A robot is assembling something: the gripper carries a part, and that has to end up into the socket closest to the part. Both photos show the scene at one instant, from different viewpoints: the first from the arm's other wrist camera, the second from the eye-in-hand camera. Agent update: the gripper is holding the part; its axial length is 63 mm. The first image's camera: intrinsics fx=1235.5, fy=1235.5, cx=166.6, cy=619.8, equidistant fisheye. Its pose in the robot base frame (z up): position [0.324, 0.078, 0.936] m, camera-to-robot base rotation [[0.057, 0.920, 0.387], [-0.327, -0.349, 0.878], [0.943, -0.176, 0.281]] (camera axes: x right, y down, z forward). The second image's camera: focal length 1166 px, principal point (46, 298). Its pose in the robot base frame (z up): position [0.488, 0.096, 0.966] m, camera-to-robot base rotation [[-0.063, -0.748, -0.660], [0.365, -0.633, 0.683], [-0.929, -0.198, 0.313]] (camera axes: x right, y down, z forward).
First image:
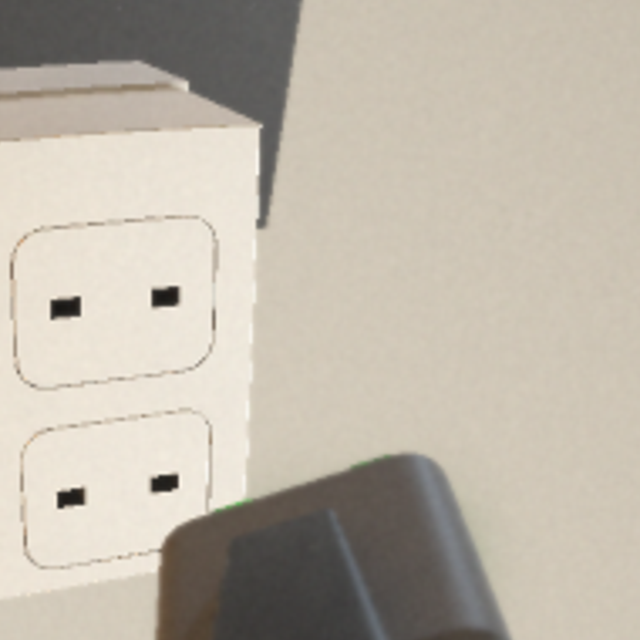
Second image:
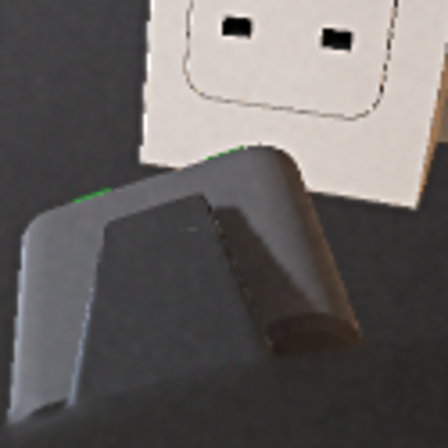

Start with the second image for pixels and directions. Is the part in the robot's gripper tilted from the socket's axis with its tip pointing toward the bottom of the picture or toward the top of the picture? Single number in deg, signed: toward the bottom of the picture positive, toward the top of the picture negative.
-1.9

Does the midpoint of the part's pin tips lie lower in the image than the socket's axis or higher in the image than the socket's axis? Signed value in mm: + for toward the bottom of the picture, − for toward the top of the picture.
-1.1

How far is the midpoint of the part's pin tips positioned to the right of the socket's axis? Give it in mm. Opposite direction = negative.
-1.9

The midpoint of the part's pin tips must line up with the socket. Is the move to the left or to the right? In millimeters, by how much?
Right, 1.9 mm

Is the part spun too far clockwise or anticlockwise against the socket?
anticlockwise

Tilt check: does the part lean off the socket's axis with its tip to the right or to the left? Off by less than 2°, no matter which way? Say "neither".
Left

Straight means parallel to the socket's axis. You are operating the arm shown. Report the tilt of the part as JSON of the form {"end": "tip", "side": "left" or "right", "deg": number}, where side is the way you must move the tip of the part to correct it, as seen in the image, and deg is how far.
{"end": "tip", "side": "right", "deg": 20.5}
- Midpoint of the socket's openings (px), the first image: (116, 302)
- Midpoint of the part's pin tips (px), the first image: (303, 492)
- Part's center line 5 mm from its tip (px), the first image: (306, 507)
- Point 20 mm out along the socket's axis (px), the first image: (146, 333)
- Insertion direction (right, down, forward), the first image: [-0.33, -0.53, 0.78]
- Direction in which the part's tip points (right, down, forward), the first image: [0.02, -0.53, 0.85]
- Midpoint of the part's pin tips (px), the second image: (160, 182)
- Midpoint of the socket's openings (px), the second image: (286, 33)
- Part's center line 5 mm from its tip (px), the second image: (162, 197)
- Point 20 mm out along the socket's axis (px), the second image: (266, 60)
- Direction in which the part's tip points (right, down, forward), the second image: [0.02, -0.53, 0.85]
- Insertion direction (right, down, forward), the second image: [0.37, -0.47, 0.80]
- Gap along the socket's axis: 88.6 mm
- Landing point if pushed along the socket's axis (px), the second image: (278, 27)
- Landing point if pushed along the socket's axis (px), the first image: (125, 306)
